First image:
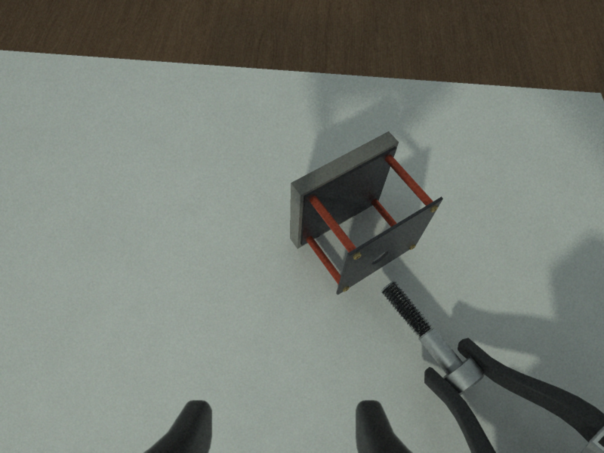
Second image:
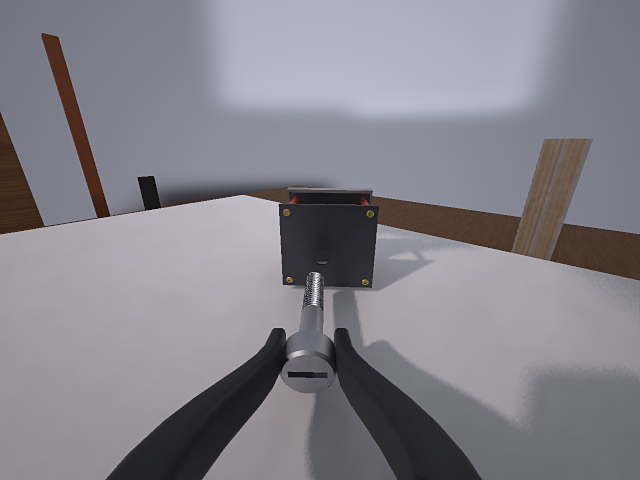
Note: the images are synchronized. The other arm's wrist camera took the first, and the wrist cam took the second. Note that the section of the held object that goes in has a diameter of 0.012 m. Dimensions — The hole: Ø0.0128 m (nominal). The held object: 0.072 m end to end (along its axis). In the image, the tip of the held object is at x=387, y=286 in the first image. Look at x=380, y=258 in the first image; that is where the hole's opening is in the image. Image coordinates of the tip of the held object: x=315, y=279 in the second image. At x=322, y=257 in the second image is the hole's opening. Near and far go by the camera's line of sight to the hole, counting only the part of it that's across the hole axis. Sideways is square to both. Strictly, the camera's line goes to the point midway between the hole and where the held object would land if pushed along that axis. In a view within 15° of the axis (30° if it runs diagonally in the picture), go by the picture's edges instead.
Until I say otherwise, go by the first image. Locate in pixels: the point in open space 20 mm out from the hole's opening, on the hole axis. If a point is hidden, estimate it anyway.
x=400, y=283
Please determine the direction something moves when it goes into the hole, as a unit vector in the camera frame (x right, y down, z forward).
[-0.55, -0.75, 0.38]
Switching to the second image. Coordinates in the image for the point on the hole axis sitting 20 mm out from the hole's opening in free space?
x=320, y=270
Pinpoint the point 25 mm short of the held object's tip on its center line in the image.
x=313, y=301
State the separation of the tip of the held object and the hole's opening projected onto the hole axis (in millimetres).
16 mm
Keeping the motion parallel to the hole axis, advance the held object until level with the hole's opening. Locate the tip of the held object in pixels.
x=316, y=268
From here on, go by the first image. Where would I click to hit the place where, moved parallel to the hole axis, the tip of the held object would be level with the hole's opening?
x=372, y=266
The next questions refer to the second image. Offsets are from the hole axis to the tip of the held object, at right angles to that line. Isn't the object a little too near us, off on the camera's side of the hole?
No
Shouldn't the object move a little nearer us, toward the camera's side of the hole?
Yes
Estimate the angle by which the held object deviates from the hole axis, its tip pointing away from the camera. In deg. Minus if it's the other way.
0
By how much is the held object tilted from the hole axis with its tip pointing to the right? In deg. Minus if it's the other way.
-2
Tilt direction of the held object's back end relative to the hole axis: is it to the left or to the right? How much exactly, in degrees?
right, 2 degrees
